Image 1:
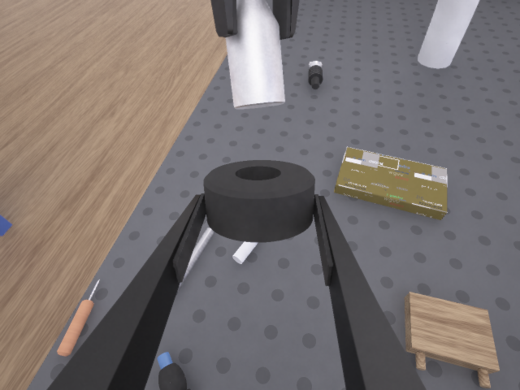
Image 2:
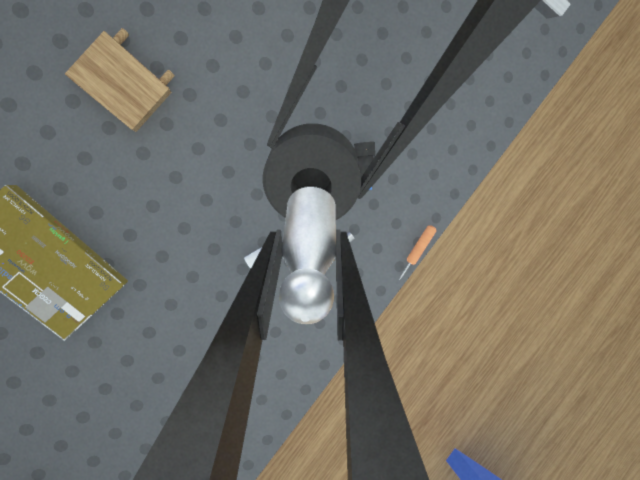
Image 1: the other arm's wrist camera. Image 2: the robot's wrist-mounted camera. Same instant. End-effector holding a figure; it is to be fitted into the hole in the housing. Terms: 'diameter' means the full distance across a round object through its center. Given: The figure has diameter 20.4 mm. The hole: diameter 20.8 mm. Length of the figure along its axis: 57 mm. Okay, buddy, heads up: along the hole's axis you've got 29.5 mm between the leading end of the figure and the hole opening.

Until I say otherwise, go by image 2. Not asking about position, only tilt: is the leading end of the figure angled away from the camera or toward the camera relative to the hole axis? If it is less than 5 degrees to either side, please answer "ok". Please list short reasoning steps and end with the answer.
If it were straight, the figure would be seen about 28° from end-on
It's seen about 38° from end-on
Its back end leans 38 - 28 = 10° away from the camera, so its leading end points toward the camera
Answer: Toward
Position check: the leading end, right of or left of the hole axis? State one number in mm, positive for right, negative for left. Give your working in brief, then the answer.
Leading end at (311, 205), hole at (311, 187)
Gap along the axis ≈ 29.5 mm
Pushed straight in, it lands at (314, 177)
Its miss has a component of 1.9 px right
Scale that way ≈ 2.0 px/mm
Offset = 1.9 / 2.0 = 1.0 mm
Answer: 1.0
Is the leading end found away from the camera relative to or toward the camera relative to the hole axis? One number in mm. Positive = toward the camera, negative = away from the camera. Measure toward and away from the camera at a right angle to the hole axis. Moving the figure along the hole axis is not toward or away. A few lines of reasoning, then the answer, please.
Image 2: leading end at (311, 205), hole at (311, 187)
Image 1: leading end at (259, 106), hole at (258, 172)
Let g be the gap along the axis, d the offset away from image 2's camera, and s the offset to the right in image 2
s ≈ 1.0 mm
In image 2 it looks 7.8 mm out along the axis: 0.43 g + 0.9 d - 0.01 s = 7.8
In image 1 it looks 26.4 mm out along the axis: 0.95 g + 0.28 d - 0.11 s = 26.4
Solving: g = 29.5 mm, d = -5.4 mm
Answer: 5.4
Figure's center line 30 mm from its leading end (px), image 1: (251, 23)
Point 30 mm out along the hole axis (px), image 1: (256, 103)
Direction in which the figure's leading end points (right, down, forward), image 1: [0.11, 0.97, 0.23]
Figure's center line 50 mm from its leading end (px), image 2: (306, 300)
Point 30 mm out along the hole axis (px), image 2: (308, 217)
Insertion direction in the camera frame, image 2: [0.03, -0.55, 0.83]
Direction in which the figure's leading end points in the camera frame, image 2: [0.02, -0.69, 0.72]
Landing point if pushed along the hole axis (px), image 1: (260, 176)
